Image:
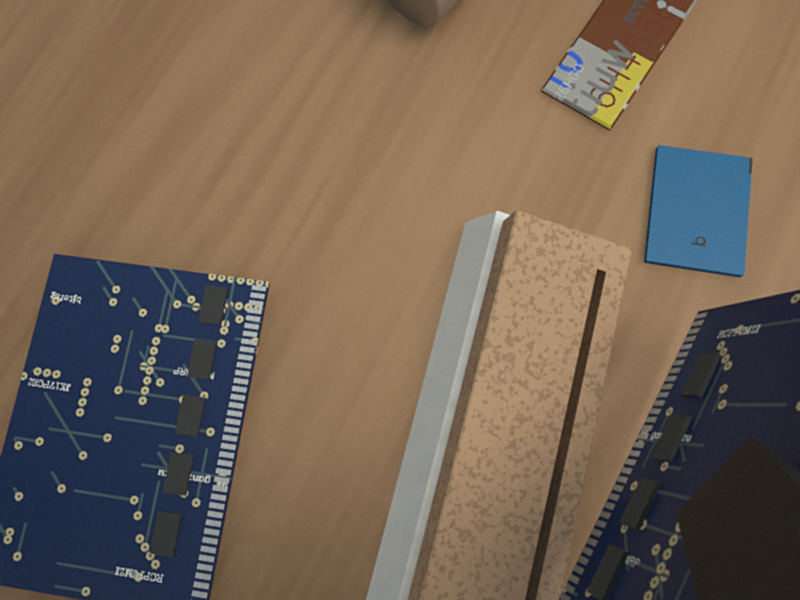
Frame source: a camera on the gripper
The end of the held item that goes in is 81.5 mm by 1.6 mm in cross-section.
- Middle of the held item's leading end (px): (621, 476)
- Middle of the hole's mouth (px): (563, 448)
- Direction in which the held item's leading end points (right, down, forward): [-0.19, 0.15, 0.97]
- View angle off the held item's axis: 29.4 degrees
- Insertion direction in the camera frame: [-0.18, 0.15, 0.97]
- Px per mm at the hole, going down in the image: 4.7
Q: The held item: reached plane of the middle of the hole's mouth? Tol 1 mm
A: No
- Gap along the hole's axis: 0.0064 m
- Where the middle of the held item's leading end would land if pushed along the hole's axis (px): (606, 473)
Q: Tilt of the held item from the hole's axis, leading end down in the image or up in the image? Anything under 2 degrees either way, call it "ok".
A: ok
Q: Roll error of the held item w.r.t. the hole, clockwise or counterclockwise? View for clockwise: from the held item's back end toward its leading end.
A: Clockwise
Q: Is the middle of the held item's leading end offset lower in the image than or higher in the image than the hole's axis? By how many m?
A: 0.0036 m lower
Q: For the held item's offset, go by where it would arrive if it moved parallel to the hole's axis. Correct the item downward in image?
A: No
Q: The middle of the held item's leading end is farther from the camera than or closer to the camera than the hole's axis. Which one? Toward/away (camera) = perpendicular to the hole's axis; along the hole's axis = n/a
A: Farther
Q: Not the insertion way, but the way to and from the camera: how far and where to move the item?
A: 10.7 mm closer to the camera
